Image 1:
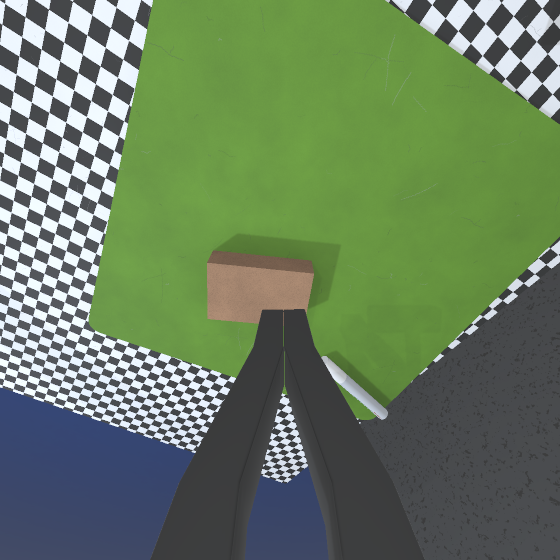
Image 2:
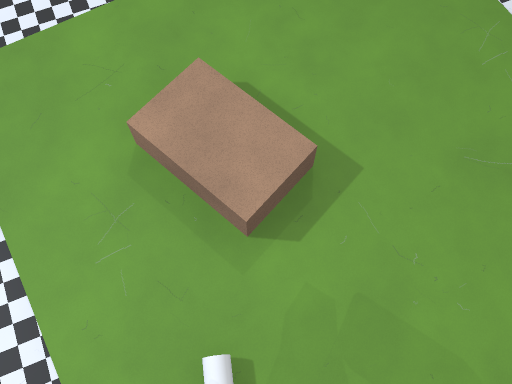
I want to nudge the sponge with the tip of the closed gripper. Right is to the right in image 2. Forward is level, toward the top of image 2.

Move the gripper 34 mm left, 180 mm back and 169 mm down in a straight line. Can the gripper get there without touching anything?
Yes
